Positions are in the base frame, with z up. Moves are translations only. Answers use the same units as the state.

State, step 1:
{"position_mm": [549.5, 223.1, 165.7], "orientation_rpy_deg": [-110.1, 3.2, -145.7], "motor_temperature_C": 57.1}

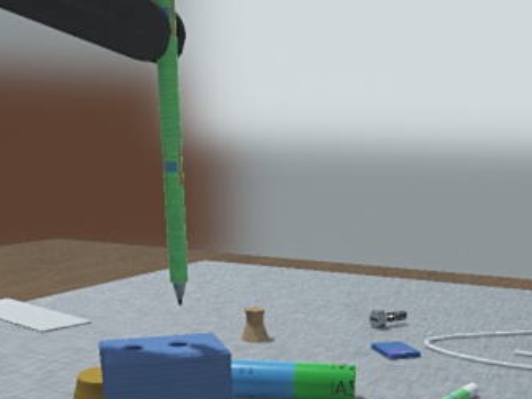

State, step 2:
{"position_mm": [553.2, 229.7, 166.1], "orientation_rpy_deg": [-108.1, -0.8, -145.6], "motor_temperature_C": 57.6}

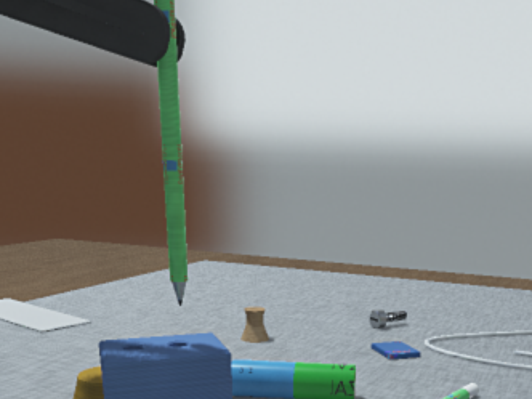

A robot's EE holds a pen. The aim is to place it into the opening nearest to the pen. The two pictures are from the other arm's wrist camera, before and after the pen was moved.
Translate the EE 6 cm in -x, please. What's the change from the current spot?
[-60.0, 0.0, 0.0]
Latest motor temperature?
57.6 C
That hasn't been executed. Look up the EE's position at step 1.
[549.5, 223.1, 165.7]
